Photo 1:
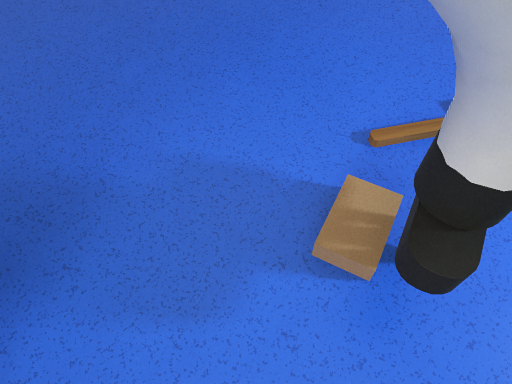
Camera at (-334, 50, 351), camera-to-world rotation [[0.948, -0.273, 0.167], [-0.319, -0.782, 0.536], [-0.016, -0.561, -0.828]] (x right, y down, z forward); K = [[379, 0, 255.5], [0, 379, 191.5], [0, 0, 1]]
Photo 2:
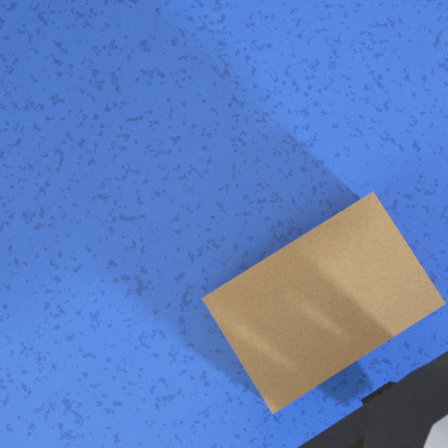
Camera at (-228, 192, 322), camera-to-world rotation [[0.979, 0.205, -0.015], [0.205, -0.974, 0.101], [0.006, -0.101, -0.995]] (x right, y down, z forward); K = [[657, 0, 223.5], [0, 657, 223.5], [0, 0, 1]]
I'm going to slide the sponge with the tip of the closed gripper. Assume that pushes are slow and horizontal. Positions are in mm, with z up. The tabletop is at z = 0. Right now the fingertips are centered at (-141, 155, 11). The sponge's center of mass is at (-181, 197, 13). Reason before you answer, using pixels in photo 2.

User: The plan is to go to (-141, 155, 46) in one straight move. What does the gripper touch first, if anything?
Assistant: Path of the gripper's tip: (386, 408) to (408, 423)
Height above the table: 11 mm to 46 mm
Nothing is in the way.
Answer: Nothing
